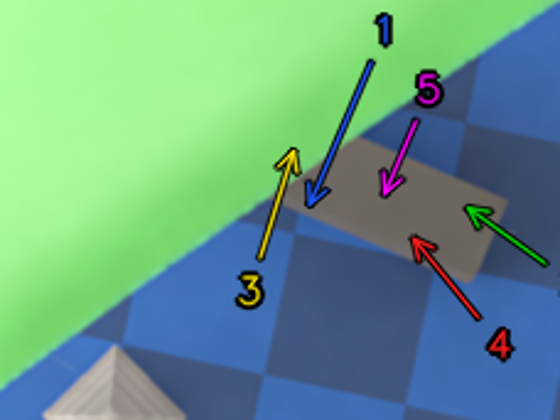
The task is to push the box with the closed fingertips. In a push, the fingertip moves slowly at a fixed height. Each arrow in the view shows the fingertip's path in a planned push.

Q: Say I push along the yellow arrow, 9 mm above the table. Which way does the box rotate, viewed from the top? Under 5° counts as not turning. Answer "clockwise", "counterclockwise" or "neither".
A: clockwise
